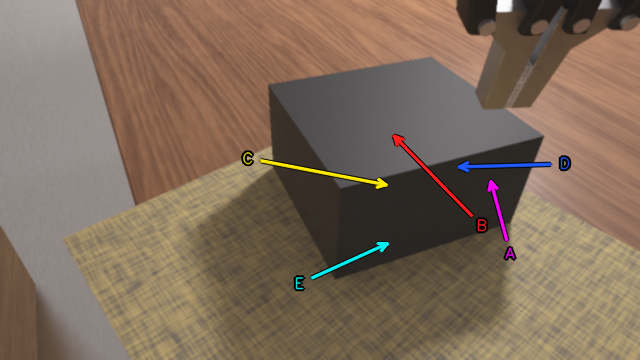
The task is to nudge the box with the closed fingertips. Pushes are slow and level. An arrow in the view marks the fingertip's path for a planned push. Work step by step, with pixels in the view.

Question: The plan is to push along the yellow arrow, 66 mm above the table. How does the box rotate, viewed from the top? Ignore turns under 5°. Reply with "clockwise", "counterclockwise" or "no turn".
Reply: Center of mass: (389, 153)
Path: (261, 160) to (385, 184)
Looking along the push, its line passes 72 mm right of the center of mass.
Pushing on the right turns it counterclockwise.
Answer: counterclockwise
